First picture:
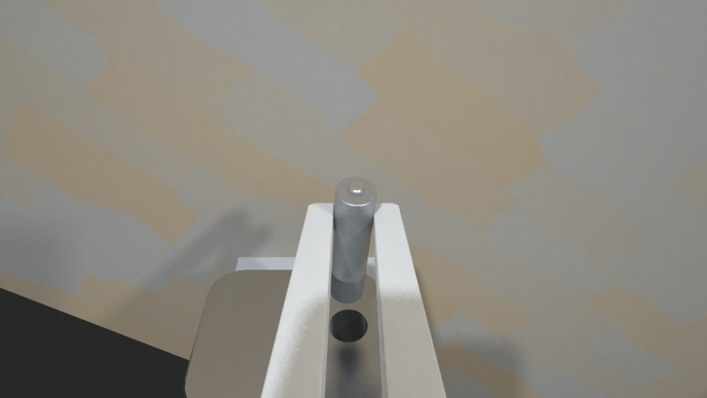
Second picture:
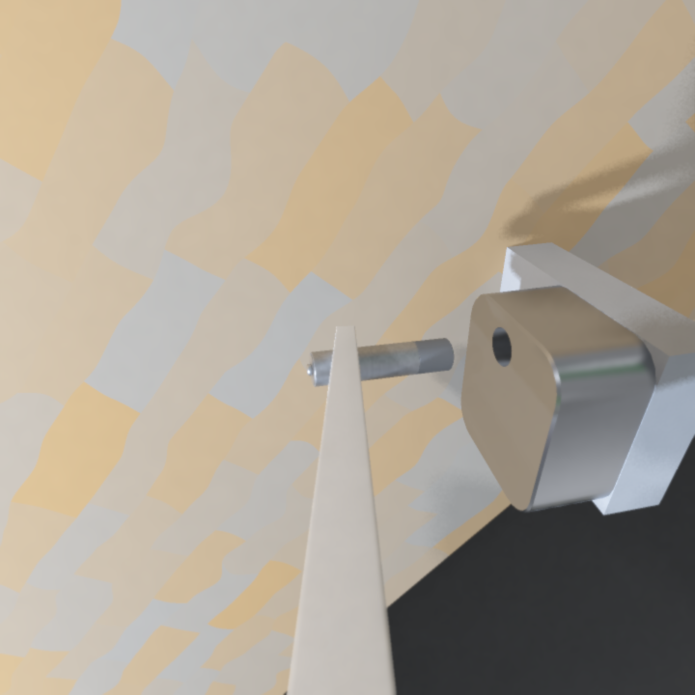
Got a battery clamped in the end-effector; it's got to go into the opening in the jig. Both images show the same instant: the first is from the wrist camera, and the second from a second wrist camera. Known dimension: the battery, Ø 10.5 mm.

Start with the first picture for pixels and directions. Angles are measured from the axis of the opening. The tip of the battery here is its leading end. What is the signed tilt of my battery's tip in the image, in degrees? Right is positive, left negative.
-3.7°

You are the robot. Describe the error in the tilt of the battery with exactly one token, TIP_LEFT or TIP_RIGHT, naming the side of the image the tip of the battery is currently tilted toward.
TIP_LEFT

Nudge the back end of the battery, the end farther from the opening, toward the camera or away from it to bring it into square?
Away from it

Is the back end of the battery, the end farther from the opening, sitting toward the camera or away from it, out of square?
Toward the camera

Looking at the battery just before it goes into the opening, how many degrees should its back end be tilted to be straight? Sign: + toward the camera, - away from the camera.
-3.8°

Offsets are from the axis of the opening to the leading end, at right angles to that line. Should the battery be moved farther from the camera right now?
No

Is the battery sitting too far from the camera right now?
Yes

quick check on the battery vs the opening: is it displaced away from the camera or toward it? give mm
away from the camera, 1 mm
